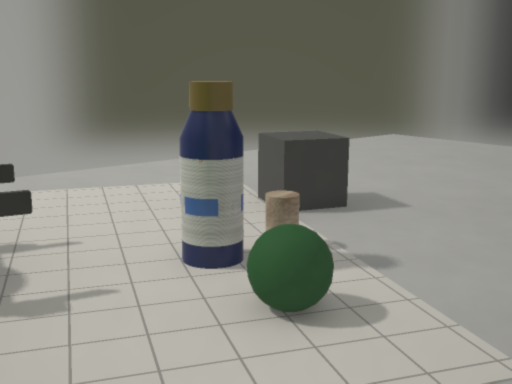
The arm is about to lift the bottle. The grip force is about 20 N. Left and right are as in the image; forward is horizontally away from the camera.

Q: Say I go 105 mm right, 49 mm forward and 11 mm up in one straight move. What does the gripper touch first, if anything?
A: The bottle
